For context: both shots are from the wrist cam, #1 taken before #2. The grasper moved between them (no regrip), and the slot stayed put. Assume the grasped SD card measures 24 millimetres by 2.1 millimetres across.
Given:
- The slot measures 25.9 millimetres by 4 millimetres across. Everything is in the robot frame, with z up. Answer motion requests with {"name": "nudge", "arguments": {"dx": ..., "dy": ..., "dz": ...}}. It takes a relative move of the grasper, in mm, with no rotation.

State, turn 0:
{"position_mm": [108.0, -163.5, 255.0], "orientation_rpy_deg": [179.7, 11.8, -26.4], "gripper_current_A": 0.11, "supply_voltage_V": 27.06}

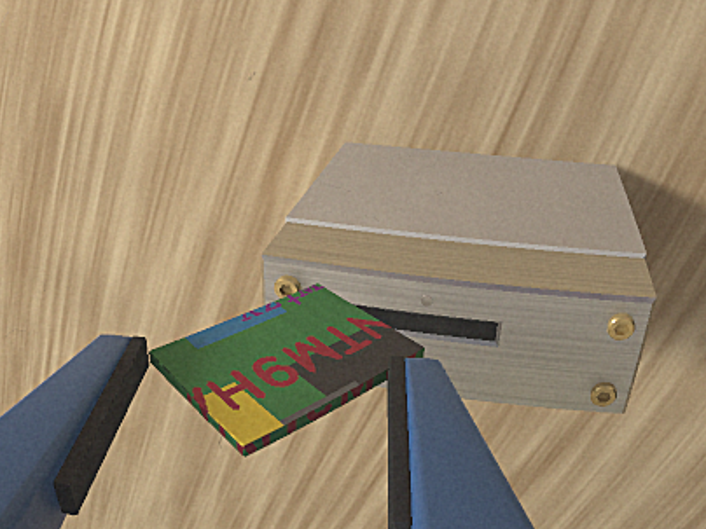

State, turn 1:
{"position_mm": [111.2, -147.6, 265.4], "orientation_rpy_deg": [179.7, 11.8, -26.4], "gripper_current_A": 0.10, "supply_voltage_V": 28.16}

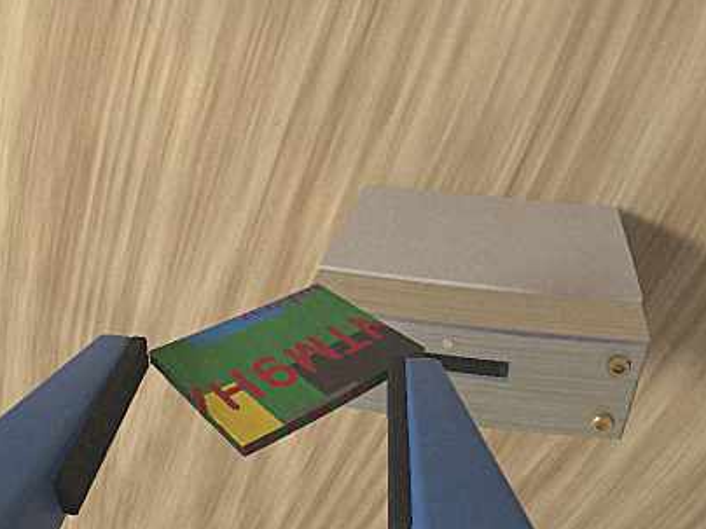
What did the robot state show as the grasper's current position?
[111.2, -147.6, 265.4]
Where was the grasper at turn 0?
[108.0, -163.5, 255.0]
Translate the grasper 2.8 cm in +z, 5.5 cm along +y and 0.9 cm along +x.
{"name": "nudge", "arguments": {"dx": 9.0, "dy": 55.0, "dz": 28.0}}
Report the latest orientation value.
[179.7, 11.8, -26.4]
